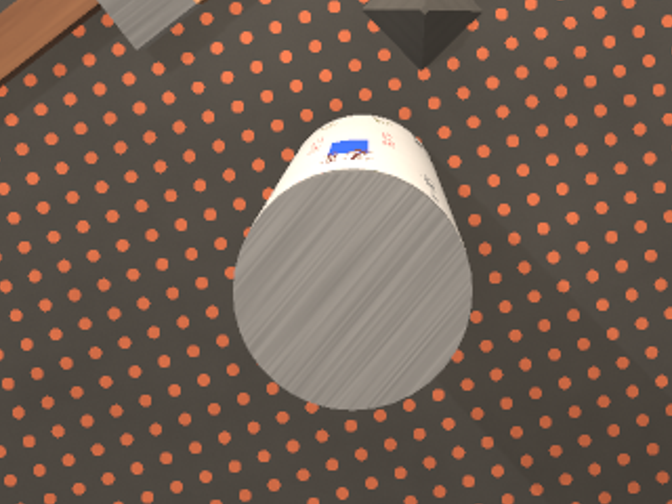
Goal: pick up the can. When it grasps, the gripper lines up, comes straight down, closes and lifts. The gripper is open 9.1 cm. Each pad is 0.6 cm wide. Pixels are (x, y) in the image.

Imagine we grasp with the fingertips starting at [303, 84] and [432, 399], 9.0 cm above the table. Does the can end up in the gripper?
Yes.
